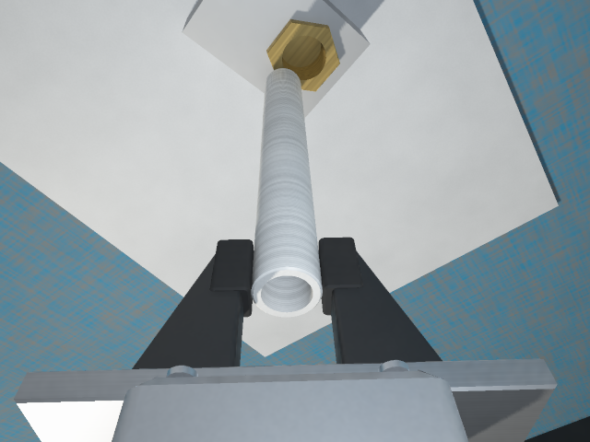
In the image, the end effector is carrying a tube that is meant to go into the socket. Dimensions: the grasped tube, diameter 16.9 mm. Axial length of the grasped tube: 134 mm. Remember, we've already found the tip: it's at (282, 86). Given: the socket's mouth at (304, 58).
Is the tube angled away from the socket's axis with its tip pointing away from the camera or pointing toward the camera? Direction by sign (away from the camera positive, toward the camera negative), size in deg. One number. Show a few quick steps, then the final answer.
Tip at (282, 86)
50 mm back along its center line: (283, 133)
If it were straight, that would be at (291, 136)
The difference has a component of 3.8 px toward the camera
At about 2.35 px/mm, that's 3.8 / 2.35 = 1.6 mm
Its back end leans asin(1.6 / 50) = 2° that way, so its tip points away from the camera
So: 2

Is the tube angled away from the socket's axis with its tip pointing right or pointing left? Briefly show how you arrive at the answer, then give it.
Tip at (282, 86)
50 mm back along its center line: (283, 133)
If it were straight, that would be at (291, 136)
The difference has a component of 7.1 px left
At about 2.61 px/mm, that's 7.1 / 2.61 = 2.7 mm
Its back end leans asin(2.7 / 50) = 3° that way, so its tip points right
So: right

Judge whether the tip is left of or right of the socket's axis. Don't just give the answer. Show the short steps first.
Tip at (282, 86), socket at (304, 58)
Gap along the axis ≈ 3.6 mm
Pushed straight in, it lands at (282, 83)
Its miss has a component of 26.8 px left
Scale that way ≈ 2.14 px/mm
Offset = 26.8 / 2.14 = 12.5 mm
So: left

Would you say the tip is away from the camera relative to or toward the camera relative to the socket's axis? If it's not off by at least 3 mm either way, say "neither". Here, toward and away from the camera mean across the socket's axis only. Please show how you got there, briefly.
Tip at (282, 86), socket at (304, 58)
Gap along the axis ≈ 3.6 mm
Pushed straight in, it lands at (282, 83)
Its miss has a component of 18.3 px away from the camera
Scale that way ≈ 2.1 px/mm
Offset = 18.3 / 2.1 = 8.7 mm
So: away
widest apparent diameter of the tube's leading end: 36 px
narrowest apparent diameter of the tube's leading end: 35 px
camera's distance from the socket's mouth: 22.5 cm
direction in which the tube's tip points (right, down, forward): [-0.03, -0.60, 0.80]
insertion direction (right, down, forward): [-0.09, -0.61, 0.78]
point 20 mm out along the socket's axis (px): (309, 74)
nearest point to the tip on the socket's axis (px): (304, 61)
